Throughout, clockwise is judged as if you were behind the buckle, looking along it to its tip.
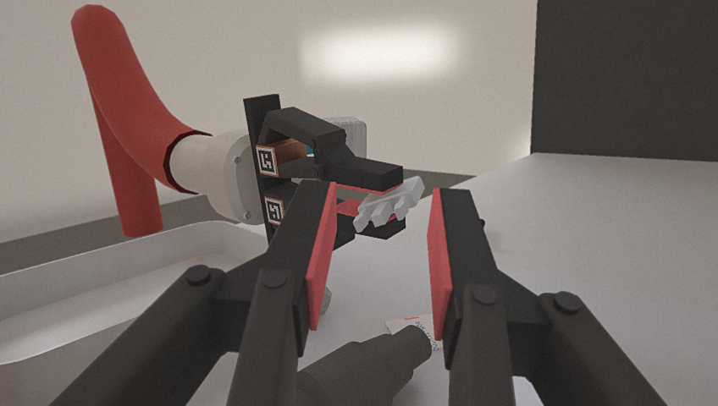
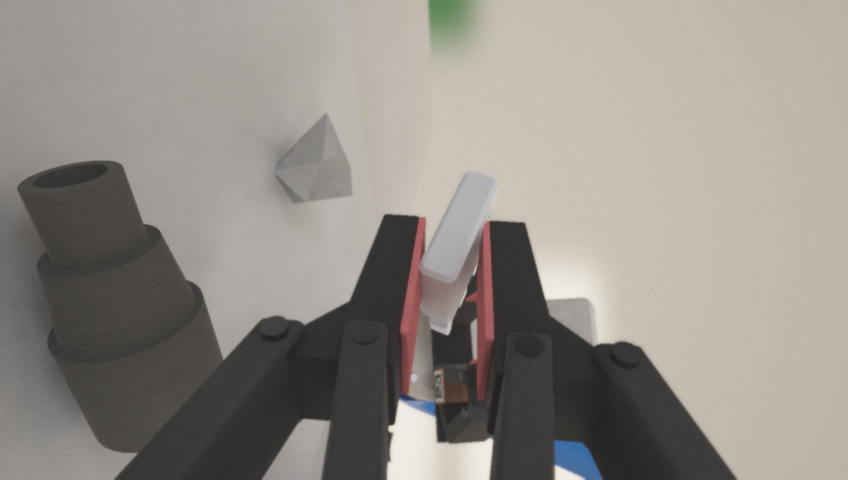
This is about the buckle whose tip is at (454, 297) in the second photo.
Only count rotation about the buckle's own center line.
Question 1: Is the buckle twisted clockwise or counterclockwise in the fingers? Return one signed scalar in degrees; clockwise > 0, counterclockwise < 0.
+19
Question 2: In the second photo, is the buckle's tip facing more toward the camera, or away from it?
Away
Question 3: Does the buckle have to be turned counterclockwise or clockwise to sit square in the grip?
Counterclockwise
